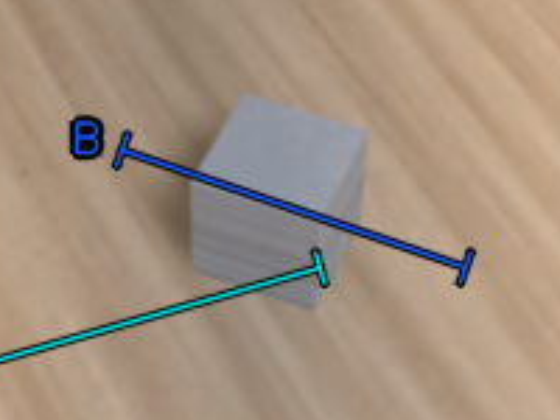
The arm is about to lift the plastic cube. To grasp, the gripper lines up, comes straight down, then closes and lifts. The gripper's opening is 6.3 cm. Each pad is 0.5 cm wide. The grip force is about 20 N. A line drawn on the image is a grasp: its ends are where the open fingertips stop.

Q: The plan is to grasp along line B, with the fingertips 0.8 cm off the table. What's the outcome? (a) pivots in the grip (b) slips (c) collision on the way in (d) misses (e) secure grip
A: e
